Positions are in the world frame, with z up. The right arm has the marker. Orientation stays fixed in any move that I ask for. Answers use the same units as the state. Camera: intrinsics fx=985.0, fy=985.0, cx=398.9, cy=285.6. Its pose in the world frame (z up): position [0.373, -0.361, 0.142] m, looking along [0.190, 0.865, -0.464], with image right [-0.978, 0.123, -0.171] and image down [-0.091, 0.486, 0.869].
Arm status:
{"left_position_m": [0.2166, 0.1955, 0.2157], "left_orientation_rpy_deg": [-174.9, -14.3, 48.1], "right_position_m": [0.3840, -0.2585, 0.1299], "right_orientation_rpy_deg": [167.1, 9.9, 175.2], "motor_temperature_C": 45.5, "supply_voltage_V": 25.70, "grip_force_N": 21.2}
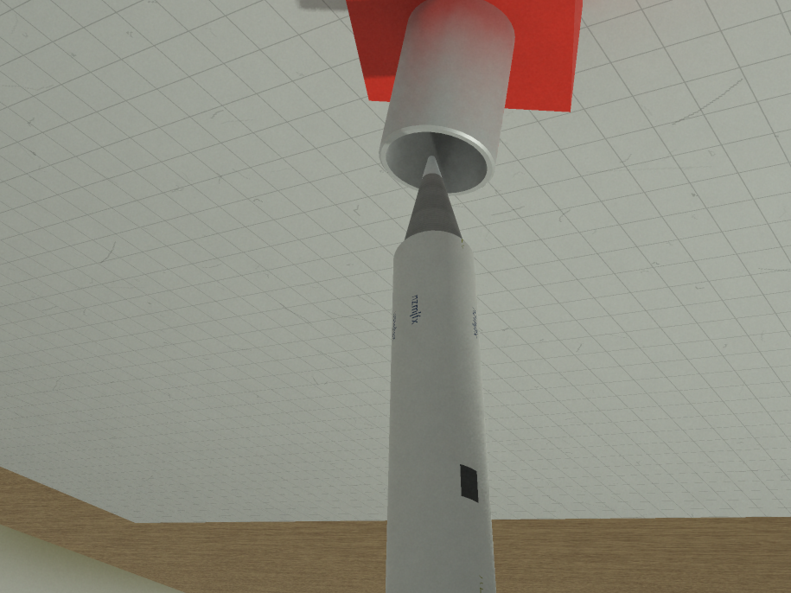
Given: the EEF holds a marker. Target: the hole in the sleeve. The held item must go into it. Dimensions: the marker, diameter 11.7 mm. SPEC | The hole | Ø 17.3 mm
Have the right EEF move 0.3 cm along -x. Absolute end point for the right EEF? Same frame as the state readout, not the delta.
[0.3810, -0.2585, 0.1299]
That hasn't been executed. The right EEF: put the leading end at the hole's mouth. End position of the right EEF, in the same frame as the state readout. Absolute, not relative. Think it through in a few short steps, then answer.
Now at [0.3840, -0.2585, 0.1299]
Move by [0.0002, 0.0054, -0.0028]
x: 0.3840 + 0.0002 = 0.3842
y: -0.2585 + 0.0054 = -0.2531
z: 0.1299 - 0.0028 = 0.1271
Final answer: [0.3842, -0.2531, 0.1271]
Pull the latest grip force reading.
21.2 N
